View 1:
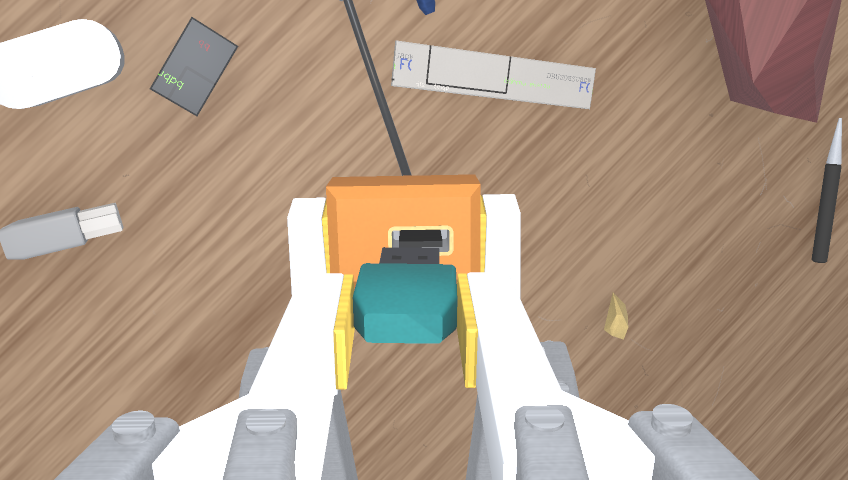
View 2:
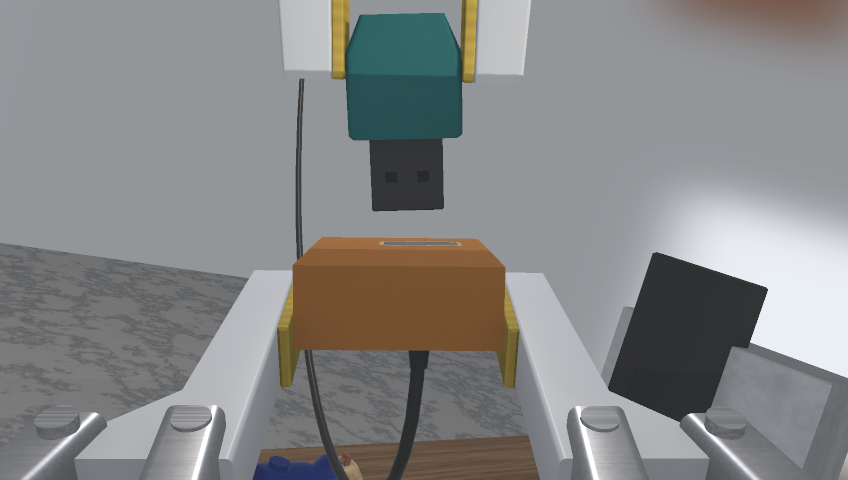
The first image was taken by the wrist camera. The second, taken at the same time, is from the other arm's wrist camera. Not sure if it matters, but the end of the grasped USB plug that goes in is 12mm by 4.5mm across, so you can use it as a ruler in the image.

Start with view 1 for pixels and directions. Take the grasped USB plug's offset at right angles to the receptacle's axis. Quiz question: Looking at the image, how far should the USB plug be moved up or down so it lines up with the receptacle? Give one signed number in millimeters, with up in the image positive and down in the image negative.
+2 mm
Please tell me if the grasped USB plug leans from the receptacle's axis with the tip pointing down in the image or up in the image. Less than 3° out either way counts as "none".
Up
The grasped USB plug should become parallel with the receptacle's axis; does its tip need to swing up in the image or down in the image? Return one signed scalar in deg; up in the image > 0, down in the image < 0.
-8
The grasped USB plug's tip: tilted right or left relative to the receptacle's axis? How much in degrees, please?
Right, 2°
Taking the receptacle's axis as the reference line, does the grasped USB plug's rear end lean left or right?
Left
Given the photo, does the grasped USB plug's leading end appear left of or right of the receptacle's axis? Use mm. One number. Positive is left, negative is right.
2
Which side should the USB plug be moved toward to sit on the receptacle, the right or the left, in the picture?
right
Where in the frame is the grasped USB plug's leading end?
(410, 257)
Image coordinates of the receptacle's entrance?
(420, 241)
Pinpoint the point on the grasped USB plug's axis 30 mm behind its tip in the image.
(403, 324)
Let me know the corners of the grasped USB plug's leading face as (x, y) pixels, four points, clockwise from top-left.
(382, 246), (439, 247), (439, 267), (382, 266)
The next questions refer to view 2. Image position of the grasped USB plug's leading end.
(408, 208)
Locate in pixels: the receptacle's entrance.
(420, 243)
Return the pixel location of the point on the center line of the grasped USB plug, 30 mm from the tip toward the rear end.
(402, 23)
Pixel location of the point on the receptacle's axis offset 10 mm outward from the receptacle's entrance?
(421, 185)
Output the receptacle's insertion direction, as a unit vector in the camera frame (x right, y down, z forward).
[-0.02, 0.99, 0.11]
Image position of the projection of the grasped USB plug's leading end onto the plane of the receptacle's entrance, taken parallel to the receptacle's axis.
(407, 244)
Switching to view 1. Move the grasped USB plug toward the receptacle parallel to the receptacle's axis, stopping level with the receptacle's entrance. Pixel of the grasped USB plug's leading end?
(410, 249)
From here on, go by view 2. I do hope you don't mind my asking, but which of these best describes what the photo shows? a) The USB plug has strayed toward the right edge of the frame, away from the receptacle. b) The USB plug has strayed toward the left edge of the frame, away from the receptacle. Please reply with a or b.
b
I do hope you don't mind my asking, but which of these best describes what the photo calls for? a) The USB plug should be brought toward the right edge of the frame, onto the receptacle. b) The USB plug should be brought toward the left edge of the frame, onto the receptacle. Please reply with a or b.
a
